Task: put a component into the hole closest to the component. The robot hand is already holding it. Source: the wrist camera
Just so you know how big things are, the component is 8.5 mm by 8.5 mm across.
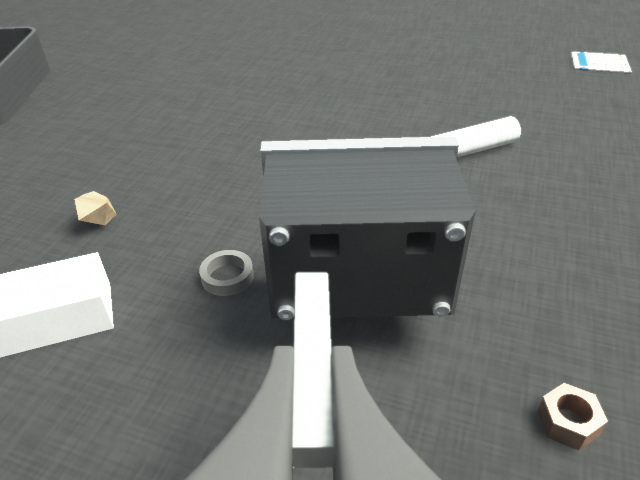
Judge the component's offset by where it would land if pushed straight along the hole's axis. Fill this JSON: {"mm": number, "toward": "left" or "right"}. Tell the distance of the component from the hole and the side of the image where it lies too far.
{"mm": 3.7, "toward": "left"}
